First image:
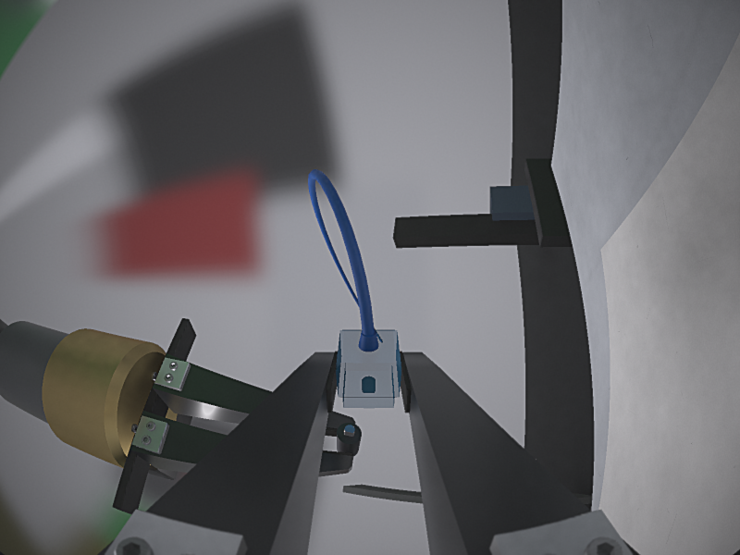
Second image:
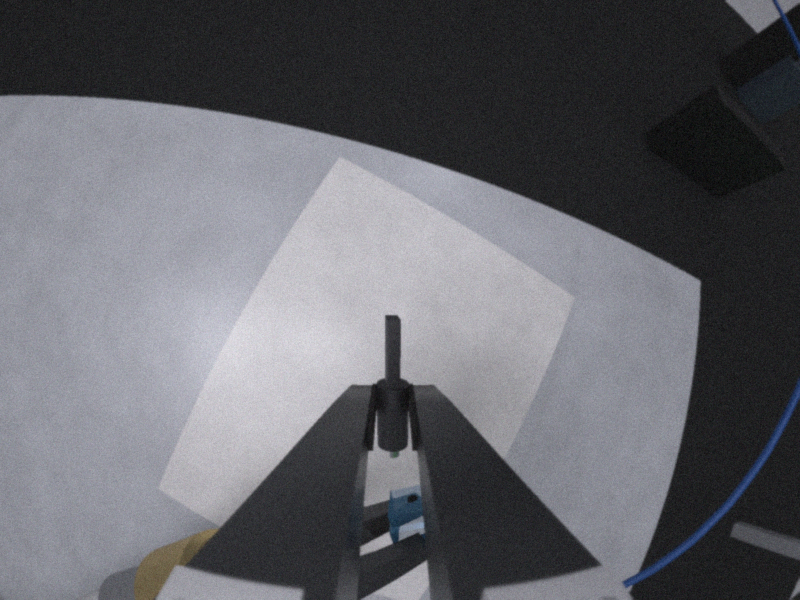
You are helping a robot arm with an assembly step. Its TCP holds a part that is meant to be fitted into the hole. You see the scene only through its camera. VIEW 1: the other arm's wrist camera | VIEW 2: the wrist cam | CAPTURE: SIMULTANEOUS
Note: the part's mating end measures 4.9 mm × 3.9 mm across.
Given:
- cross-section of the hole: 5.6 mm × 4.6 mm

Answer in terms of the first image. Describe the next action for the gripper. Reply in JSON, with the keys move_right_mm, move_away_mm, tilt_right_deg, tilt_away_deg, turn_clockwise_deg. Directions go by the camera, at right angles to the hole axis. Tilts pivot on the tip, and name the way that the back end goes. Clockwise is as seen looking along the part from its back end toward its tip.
{"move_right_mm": 8.7, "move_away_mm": -0.1, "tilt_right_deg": 4, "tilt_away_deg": -15, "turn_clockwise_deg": 10}
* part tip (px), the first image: (349, 429)
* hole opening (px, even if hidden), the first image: (368, 389)
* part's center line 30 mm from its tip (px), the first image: (347, 448)
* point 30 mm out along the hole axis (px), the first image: (368, 432)
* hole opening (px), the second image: (411, 498)
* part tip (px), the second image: (392, 454)
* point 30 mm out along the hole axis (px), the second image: (392, 439)
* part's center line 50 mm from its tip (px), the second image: (392, 325)
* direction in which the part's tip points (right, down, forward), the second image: [0.00, 0.98, 0.18]
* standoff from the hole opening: 28 mm
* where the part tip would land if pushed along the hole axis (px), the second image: (410, 511)
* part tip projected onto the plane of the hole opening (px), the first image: (347, 390)
